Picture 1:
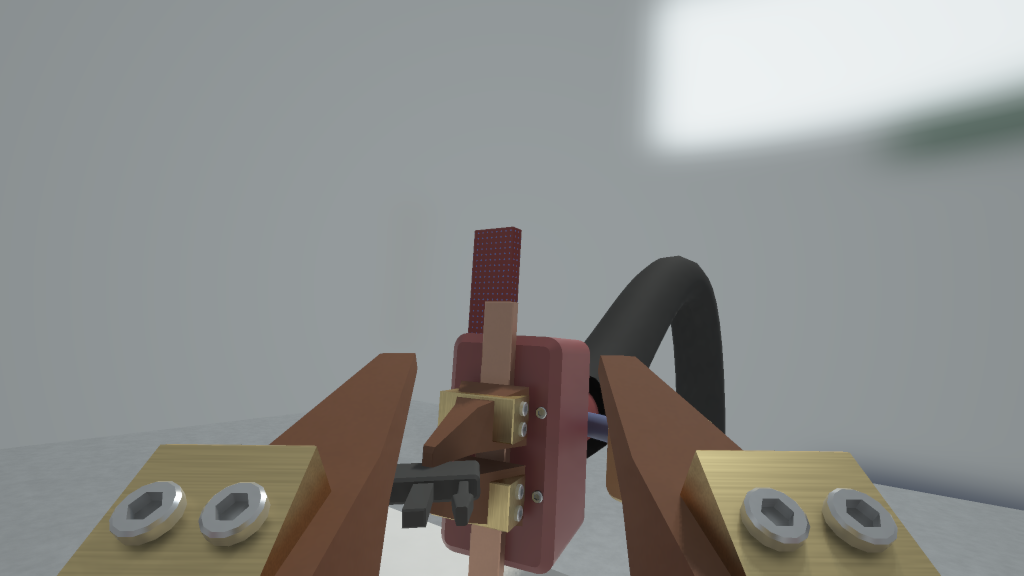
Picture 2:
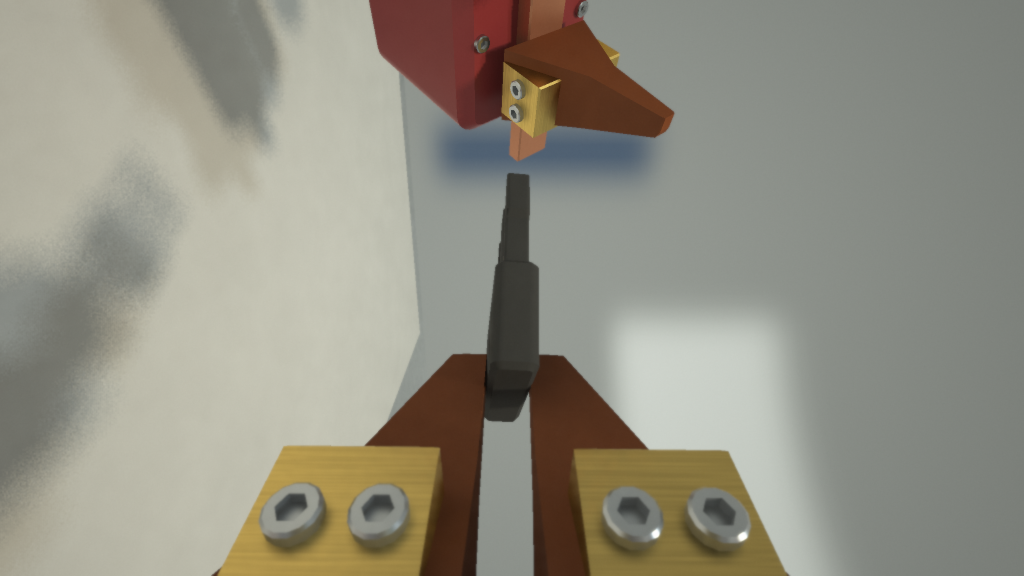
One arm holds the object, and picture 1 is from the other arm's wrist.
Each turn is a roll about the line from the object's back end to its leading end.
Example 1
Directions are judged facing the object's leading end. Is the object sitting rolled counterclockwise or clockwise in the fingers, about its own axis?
Counterclockwise

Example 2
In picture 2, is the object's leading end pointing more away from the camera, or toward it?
Away

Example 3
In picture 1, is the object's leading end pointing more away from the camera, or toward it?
Toward
